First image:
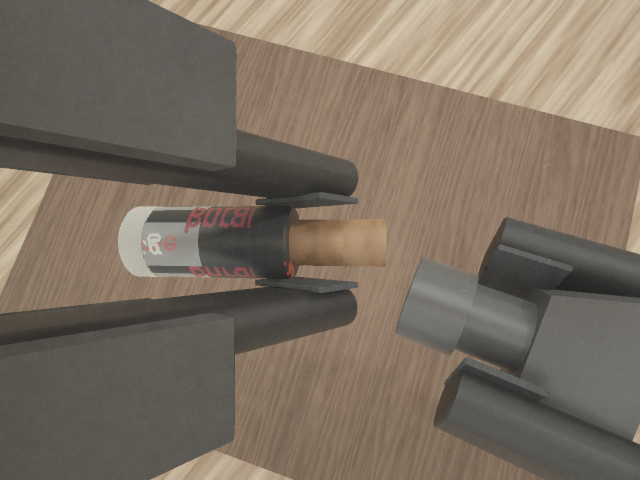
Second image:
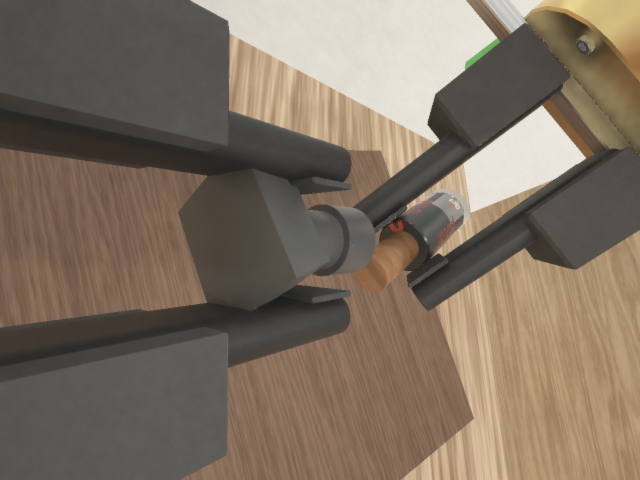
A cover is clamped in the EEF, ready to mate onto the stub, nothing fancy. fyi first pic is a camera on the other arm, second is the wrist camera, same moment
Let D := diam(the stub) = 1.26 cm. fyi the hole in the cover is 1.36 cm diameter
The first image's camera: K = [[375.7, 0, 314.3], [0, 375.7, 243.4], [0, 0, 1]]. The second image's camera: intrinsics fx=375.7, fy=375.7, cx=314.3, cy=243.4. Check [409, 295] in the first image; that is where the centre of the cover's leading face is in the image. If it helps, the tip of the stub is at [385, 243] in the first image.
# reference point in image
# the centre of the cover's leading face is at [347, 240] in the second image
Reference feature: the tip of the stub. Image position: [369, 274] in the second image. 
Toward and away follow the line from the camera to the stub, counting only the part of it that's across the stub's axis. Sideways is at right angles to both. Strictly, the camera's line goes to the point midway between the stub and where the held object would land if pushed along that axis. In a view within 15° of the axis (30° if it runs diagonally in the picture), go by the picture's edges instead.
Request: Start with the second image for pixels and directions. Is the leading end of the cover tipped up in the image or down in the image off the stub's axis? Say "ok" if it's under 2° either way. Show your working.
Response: Leading end at [347, 240]
30 mm back along its center line: [275, 240]
If it were straight, that would be at [282, 283]
The difference has a component of 37.7 px up in the image
At about 4.05 px/mm, that's 37.7 / 4.05 = 9.3 mm
Its tail end leans asin(9.3 / 30) = 18° that way, so its leading end points down in the image
So: down
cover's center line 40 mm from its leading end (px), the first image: [593, 364]
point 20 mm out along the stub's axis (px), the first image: [465, 243]
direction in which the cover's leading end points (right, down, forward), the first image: [-0.89, -0.32, 0.32]
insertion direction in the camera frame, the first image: [-0.99, -0.01, 0.17]
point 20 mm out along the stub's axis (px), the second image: [334, 304]
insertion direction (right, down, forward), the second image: [0.60, -0.36, 0.71]
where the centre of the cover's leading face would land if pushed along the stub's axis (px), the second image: [357, 234]
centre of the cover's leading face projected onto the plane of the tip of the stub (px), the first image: [385, 294]
